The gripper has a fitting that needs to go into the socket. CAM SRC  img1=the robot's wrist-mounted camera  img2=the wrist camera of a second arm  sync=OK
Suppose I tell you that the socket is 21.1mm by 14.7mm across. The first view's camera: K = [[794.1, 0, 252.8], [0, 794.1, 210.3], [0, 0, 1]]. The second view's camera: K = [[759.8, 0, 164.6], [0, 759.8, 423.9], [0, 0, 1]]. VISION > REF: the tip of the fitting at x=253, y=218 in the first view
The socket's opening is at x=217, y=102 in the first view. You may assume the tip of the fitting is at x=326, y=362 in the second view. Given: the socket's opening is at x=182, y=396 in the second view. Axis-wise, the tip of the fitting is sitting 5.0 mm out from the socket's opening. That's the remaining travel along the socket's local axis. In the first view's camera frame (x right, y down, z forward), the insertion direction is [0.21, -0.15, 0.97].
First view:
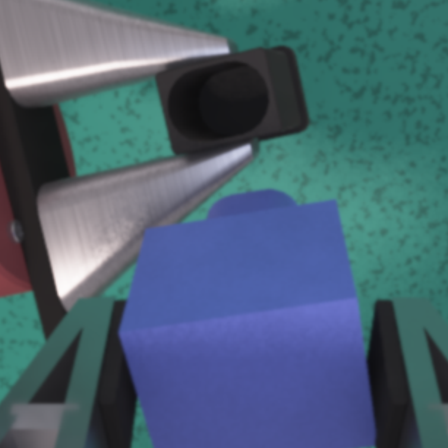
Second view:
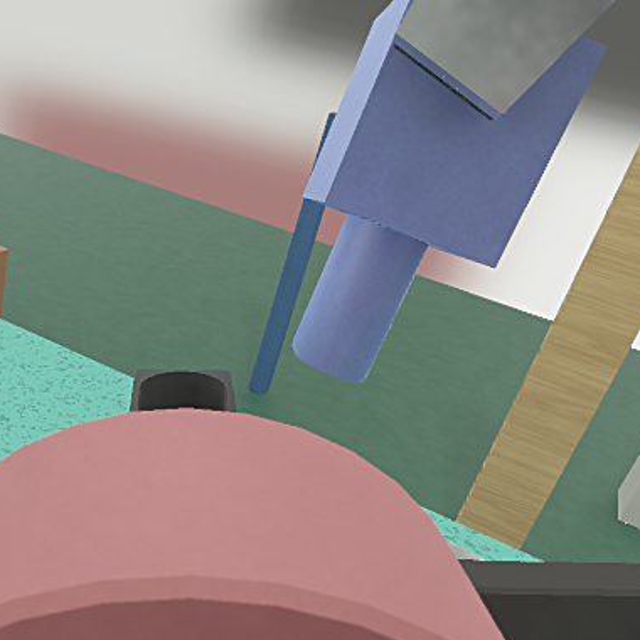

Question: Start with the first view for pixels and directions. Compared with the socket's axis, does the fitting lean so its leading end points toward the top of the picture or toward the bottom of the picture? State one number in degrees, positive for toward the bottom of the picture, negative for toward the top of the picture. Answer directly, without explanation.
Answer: -17
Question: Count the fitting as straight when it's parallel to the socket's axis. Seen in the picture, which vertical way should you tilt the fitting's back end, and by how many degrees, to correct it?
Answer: Up, 17°
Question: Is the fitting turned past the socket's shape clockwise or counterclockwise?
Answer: clockwise
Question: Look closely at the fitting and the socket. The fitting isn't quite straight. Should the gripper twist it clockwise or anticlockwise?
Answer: anticlockwise
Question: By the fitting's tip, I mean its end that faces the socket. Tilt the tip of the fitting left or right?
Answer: Right
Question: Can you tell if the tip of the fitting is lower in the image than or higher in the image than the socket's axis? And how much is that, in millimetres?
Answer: 22.3 mm lower
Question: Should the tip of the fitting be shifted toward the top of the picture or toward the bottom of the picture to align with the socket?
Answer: up
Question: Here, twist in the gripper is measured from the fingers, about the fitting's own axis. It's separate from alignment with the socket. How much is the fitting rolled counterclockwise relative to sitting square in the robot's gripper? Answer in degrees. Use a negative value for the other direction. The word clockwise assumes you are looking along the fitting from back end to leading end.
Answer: 10
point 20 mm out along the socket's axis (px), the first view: x=188, y=104
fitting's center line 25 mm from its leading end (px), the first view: x=253, y=285
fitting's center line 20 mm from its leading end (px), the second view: x=378, y=247
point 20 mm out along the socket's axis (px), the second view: x=184, y=277
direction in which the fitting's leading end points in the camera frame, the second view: [-0.34, 0.88, 0.31]
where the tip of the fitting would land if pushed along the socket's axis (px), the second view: x=323, y=390
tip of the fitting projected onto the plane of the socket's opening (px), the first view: x=258, y=214
